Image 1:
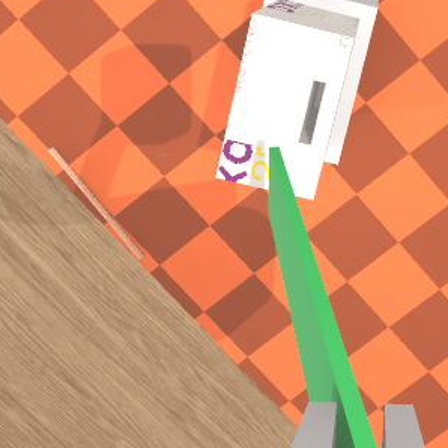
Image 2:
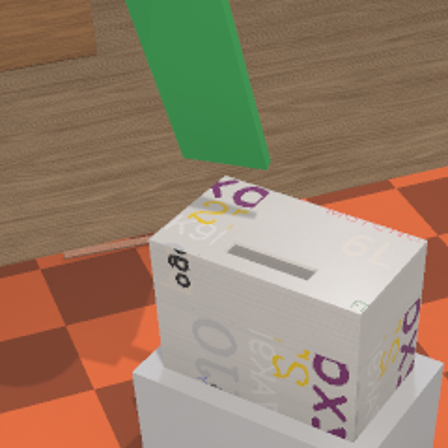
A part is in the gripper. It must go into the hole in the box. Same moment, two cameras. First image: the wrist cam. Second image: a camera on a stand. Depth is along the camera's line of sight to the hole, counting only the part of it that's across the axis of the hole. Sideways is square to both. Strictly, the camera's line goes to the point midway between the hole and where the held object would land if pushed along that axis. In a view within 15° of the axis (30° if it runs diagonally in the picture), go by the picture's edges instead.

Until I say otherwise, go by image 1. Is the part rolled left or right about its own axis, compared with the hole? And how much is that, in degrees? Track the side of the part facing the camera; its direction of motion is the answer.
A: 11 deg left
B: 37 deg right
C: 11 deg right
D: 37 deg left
A
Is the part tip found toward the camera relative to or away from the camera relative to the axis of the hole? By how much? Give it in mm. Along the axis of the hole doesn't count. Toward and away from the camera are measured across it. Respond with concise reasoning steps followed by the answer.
Image 1: tip at [273, 179], hole at [311, 113]
Image 2: tip at [226, 159], hole at [270, 260]
Let g be the gap along the axis, d the offset away from image 1's camera, and s the offset to the right in image 1
s ≈ -2.7 mm
In image 1 it looks 21.9 mm out along the axis: 0.39 g + 0.92 d + 0.02 s = 21.9
In image 2 it looks 23.0 mm out along the axis: 0.83 g + 0.37 d - 0.41 s = 23.0
Solving: g = 19.4 mm, d = 15.6 mm
Answer: Away, 15.6 mm
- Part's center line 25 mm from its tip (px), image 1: [287, 232]
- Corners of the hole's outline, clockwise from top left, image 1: [313, 80], [325, 83], [310, 145], [298, 143]
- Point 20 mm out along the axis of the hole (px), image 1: [301, 138]
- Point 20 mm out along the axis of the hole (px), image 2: [268, 184]
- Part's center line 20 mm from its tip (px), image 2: [206, 96]
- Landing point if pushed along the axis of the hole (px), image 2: [230, 232]
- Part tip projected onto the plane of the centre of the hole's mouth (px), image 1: [286, 150]
